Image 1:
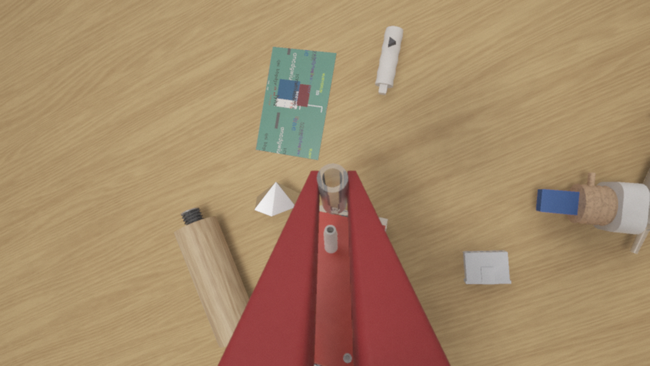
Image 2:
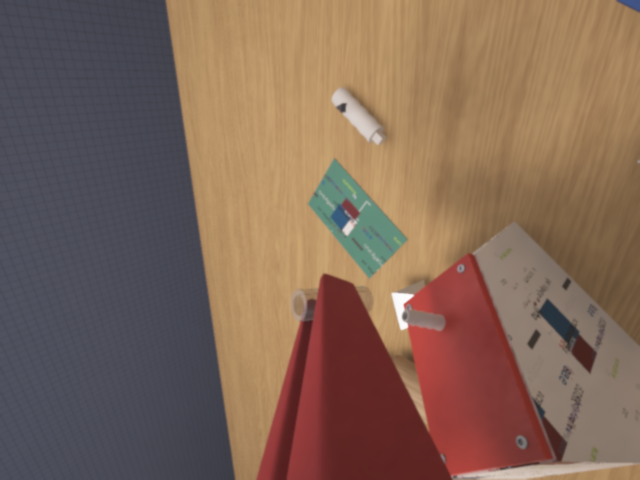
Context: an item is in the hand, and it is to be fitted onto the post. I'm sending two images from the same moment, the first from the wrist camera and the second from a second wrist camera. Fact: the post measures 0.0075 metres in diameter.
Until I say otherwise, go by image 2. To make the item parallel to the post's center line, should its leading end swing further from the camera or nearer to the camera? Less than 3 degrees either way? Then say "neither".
nearer

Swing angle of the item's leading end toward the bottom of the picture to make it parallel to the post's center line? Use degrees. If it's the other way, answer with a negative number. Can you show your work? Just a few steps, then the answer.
Leading end at [364, 299]
30 mm back along its center line: [305, 304]
If it were straight, that would be at [299, 286]
The difference has a component of 16.3 px toward the bottom of the picture
At about 2.58 px/mm, that's 16.3 / 2.58 = 6.3 mm
Its back end leans asin(6.3 / 30) = 12° that way, so its leading end points toward the top of the picture
Answer: 12
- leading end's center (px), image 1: [334, 202]
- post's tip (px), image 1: [330, 229]
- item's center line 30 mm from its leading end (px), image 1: [332, 180]
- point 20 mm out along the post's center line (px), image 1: [329, 208]
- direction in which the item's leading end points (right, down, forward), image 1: [0.05, 0.34, 0.94]
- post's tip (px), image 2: [404, 315]
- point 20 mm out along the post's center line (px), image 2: [366, 308]
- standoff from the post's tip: 22.0 mm
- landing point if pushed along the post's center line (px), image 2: [406, 308]
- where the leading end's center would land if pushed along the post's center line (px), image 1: [335, 226]
